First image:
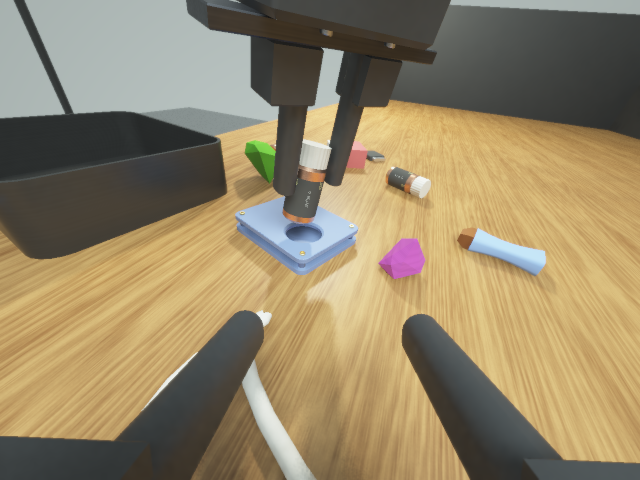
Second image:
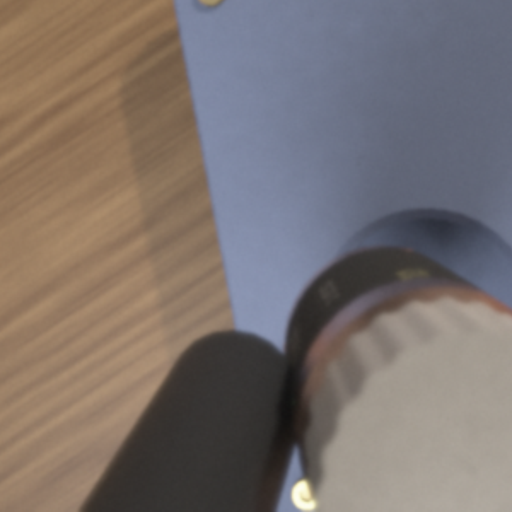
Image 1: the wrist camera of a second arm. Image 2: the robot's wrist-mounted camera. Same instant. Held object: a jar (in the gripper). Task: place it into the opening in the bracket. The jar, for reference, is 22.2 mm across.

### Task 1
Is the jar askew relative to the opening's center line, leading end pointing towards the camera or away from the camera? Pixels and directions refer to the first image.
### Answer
Towards
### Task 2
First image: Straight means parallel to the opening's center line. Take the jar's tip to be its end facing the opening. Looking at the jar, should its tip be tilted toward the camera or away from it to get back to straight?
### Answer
away
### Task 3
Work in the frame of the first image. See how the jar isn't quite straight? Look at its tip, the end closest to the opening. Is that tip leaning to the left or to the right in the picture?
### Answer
Left
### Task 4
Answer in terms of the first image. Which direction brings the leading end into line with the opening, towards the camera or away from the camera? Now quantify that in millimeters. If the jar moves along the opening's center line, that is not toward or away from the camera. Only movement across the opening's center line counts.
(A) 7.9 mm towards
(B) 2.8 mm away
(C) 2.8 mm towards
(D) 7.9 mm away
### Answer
B
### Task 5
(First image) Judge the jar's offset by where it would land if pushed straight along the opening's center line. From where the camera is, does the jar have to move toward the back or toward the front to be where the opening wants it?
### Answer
back
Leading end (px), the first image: [297, 218]
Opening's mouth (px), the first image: [304, 231]
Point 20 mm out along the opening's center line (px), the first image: [305, 206]
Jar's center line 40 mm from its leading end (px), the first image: [311, 158]
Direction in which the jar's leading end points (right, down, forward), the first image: [-0.25, 0.85, 0.47]
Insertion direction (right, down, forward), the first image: [-0.09, 0.80, 0.59]
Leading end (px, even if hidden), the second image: [378, 338]
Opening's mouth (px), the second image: [426, 321]
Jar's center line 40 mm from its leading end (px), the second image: [451, 450]
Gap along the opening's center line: 12.2 mm
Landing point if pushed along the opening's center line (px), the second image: [384, 319]
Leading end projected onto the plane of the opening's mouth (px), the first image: [297, 233]
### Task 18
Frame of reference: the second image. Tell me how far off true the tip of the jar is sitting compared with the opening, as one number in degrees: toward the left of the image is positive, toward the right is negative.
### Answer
11.4°
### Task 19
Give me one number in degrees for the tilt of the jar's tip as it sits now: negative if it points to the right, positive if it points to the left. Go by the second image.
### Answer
+11.4°
